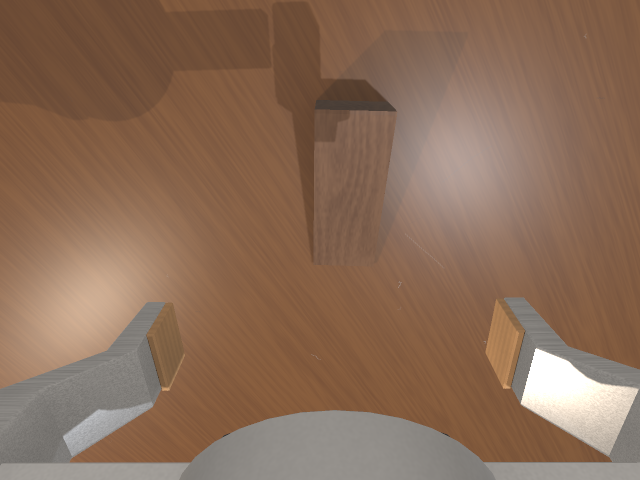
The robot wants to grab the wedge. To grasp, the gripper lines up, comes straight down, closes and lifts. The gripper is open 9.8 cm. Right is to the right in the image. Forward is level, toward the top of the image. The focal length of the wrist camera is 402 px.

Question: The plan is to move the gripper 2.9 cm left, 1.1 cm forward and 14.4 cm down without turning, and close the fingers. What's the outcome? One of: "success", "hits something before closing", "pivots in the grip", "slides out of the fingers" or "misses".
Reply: hits something before closing

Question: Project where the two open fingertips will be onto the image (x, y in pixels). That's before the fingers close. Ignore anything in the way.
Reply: [206, 167] and [362, 163]

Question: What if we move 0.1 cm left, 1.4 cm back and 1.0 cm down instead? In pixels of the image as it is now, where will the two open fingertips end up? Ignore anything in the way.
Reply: [191, 342] and [468, 339]

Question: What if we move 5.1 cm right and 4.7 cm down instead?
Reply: [337, 258] and [573, 254]

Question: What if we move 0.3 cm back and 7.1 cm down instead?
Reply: [229, 239] and [434, 235]

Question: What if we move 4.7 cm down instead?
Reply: [216, 257] and [449, 253]
